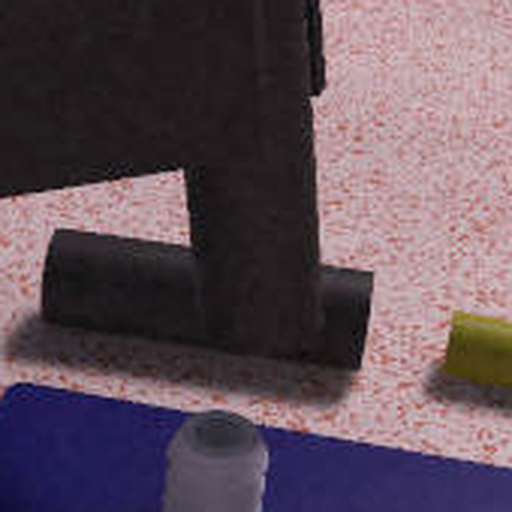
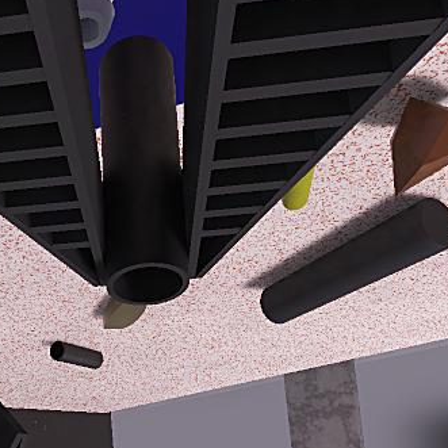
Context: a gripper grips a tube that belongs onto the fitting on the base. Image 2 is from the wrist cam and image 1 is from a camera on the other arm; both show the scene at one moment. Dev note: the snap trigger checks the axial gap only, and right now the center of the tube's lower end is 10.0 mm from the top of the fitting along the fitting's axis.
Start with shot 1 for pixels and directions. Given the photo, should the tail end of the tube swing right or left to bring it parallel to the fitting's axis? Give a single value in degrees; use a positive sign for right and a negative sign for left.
9
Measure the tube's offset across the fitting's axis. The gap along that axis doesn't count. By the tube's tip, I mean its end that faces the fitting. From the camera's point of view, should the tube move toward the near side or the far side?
Toward the near side.
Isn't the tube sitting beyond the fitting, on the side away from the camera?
Yes
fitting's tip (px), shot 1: [220, 433]
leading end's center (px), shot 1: [260, 325]
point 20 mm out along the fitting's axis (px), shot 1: [237, 288]
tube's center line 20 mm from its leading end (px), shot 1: [250, 172]
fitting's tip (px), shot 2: [85, 30]
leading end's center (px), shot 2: [135, 69]
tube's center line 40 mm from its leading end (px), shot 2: [145, 243]
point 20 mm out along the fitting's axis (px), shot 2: [93, 121]
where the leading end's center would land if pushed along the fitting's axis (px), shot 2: [132, 24]
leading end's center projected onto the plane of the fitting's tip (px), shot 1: [252, 393]
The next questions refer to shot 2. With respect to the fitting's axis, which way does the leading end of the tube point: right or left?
right
